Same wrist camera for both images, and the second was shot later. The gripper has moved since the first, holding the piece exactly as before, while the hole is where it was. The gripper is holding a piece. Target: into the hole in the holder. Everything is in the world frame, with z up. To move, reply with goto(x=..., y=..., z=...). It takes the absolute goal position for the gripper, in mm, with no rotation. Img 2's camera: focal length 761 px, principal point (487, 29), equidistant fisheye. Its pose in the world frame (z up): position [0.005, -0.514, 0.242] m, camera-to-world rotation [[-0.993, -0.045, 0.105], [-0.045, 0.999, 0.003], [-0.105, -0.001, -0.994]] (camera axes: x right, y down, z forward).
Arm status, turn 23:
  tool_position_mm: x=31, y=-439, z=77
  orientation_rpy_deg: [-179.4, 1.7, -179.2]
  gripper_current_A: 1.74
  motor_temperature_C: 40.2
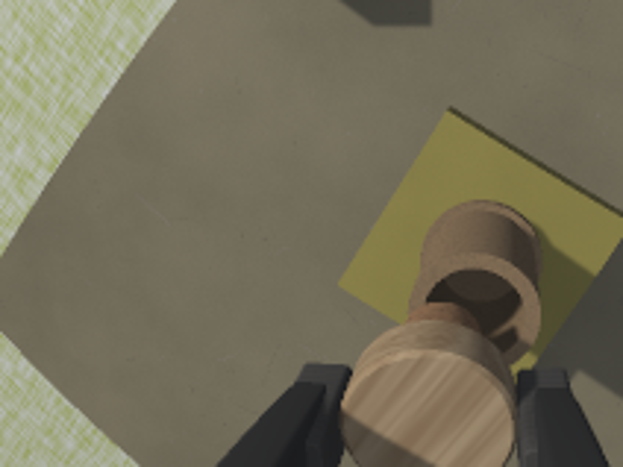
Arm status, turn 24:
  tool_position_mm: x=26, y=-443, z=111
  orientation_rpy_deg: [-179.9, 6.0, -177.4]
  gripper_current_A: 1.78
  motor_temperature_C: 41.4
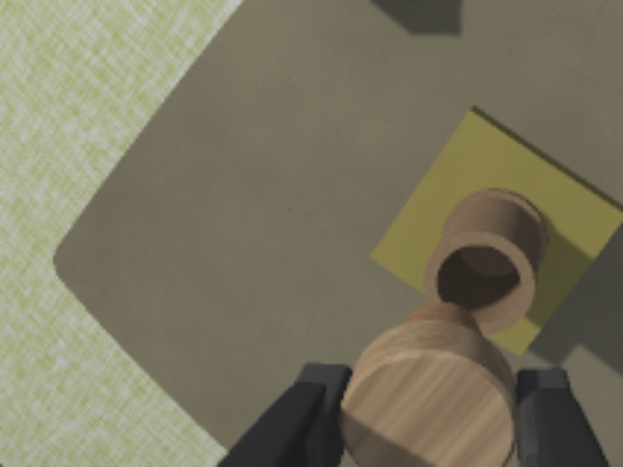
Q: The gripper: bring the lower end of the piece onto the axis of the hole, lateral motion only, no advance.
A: goto(x=22, y=-444, z=111)
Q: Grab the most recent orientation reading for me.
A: [-179.9, 6.0, -177.4]
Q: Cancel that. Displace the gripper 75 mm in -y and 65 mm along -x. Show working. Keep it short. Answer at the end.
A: Now at x=26, y=-443, z=111
Move by x=-65, y=-75, z=0
x: 26 - 65 = -39
y: -443 - 75 = -518
z: 111 + 0 = 111
=> goto(x=-39, y=-518, z=111)
